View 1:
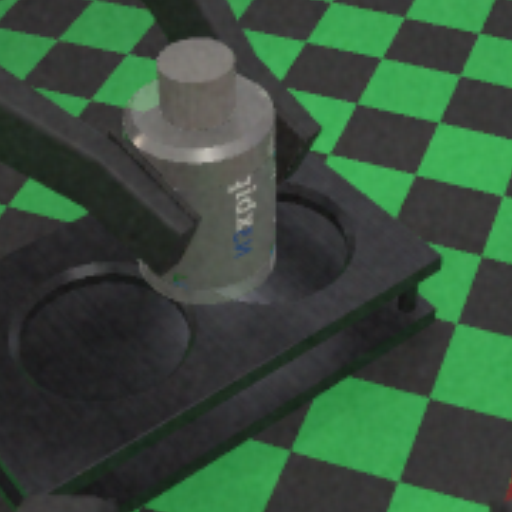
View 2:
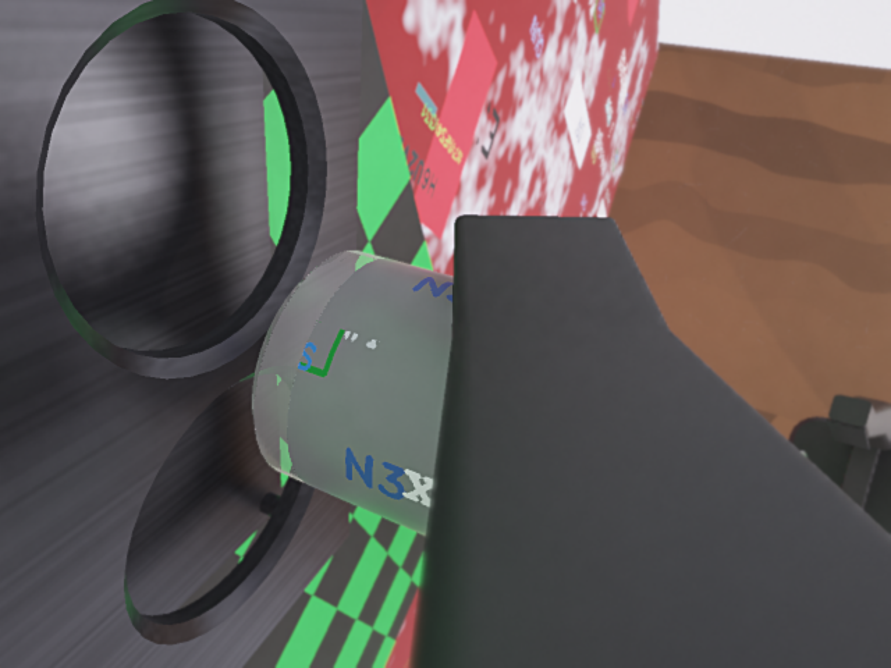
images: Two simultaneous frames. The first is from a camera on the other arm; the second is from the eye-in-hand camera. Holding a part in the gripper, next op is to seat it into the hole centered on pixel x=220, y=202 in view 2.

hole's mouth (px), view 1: (266, 239)
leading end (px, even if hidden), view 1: (207, 260)
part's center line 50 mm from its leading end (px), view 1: (197, 87)
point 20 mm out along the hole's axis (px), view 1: (265, 178)
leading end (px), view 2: (320, 358)
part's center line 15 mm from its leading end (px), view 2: (414, 391)
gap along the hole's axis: 1.03 cm
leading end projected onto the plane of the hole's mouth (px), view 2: (261, 338)
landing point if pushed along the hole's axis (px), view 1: (209, 291)

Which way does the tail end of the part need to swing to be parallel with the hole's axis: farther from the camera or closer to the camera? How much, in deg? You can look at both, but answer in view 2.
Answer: 0 degrees

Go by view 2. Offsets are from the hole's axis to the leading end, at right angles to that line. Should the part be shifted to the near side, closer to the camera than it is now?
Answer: Yes

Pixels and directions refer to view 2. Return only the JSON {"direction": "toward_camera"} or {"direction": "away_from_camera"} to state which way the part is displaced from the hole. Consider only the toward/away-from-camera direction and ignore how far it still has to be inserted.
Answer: {"direction": "away_from_camera"}

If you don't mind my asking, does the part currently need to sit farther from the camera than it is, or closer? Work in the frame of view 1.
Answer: farther
